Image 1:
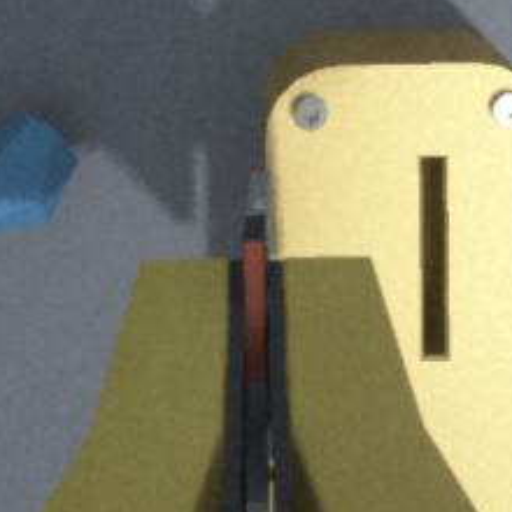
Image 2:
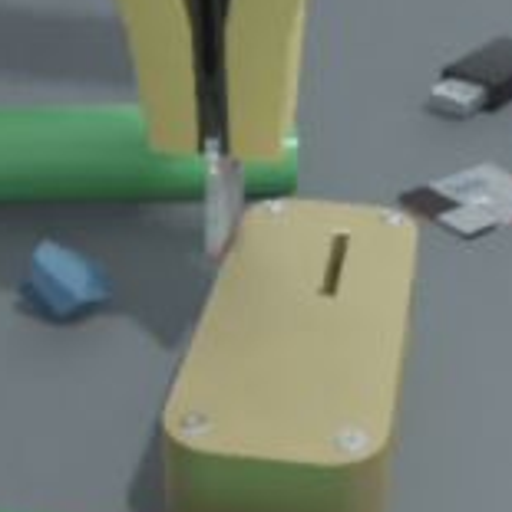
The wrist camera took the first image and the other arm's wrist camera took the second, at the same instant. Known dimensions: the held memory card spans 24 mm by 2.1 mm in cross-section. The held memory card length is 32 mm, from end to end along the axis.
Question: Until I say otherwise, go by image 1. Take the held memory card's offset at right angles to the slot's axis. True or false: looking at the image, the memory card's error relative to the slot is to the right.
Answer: False

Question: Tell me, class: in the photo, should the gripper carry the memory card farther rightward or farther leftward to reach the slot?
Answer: It should carry it farther rightward.

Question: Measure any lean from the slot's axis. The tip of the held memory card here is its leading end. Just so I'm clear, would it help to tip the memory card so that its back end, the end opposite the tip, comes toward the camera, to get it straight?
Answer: No
